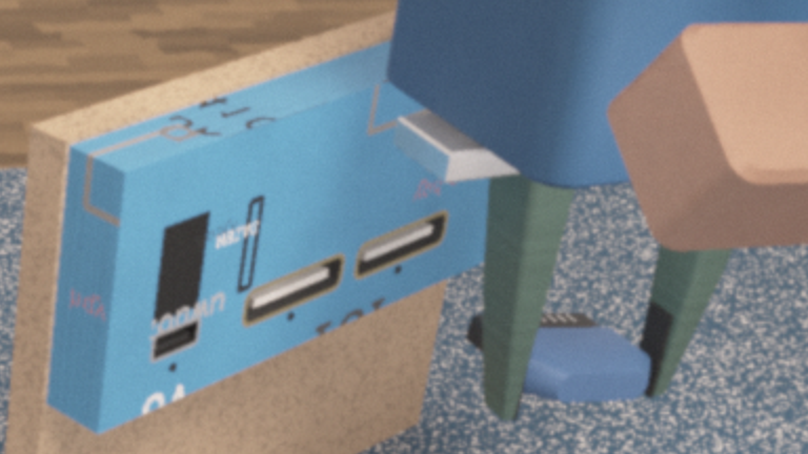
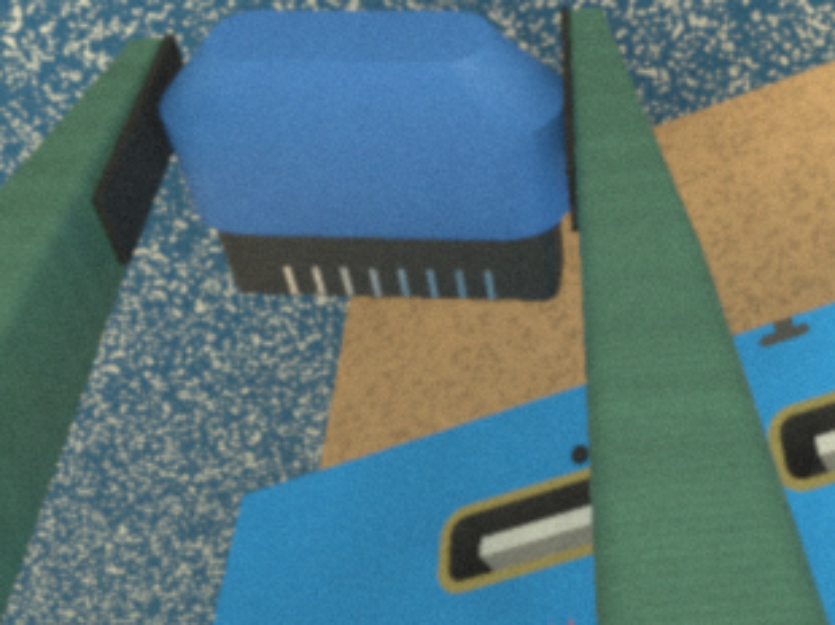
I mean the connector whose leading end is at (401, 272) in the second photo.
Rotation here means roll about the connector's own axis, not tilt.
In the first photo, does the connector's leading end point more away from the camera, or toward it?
Away
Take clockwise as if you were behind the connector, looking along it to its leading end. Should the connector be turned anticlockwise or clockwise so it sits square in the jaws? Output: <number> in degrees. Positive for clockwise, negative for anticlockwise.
-7
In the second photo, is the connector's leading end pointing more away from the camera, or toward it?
Away
